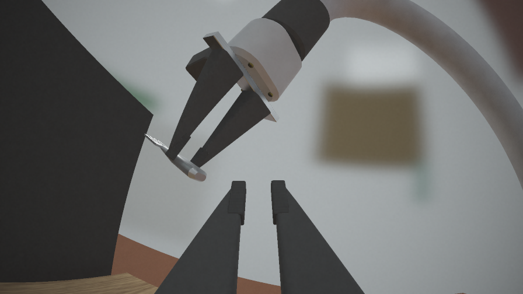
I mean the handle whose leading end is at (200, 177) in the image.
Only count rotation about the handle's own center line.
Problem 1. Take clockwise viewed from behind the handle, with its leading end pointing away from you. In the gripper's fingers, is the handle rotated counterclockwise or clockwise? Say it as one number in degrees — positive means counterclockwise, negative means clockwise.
-12
